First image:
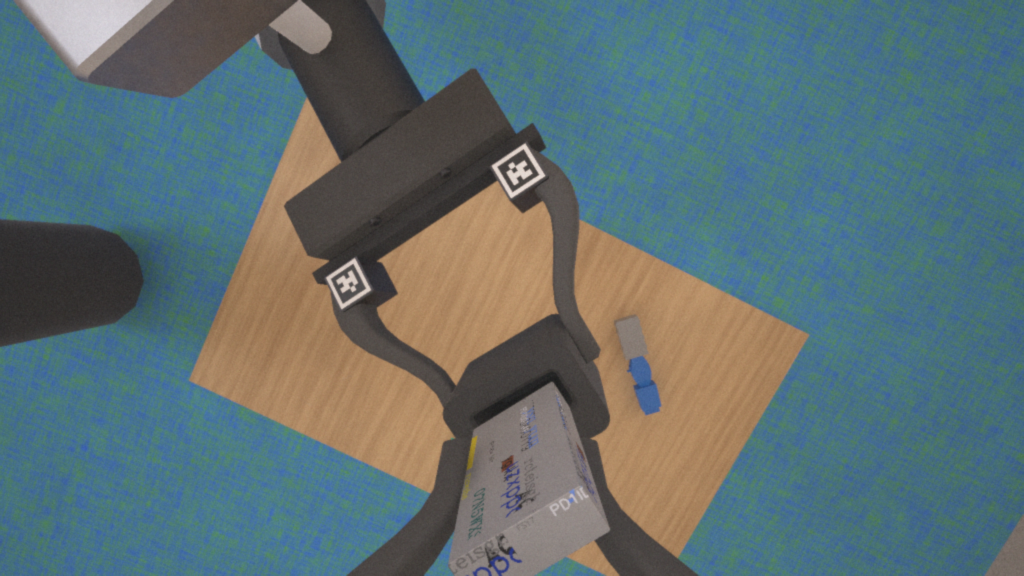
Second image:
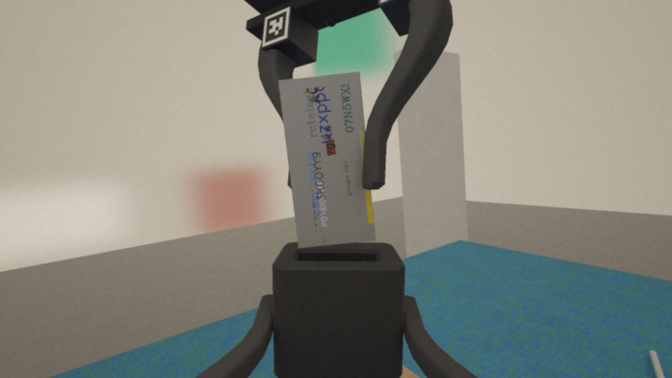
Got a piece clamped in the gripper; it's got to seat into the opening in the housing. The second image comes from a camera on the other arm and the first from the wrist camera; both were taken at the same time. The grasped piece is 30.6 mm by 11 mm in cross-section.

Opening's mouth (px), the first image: [522, 411]
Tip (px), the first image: [521, 419]
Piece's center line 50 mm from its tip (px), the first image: [526, 506]
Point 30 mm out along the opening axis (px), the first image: [514, 457]
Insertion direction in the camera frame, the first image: [0.09, -0.17, 0.98]
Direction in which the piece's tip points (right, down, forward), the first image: [0.00, -0.11, 0.99]
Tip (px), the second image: [337, 240]
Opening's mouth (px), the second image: [337, 254]
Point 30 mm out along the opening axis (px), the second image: [337, 181]
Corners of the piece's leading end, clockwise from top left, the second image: [301, 241], [373, 233], [376, 240], [298, 248]
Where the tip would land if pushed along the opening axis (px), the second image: [337, 254]
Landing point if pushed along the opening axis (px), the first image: [522, 411]
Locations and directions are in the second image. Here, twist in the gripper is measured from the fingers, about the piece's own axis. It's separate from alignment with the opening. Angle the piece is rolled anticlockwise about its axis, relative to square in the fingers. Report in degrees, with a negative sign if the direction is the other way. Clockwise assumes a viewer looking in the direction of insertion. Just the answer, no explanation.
+32
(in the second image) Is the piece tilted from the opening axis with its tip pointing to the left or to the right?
Right
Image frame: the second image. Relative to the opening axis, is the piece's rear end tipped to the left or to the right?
Left
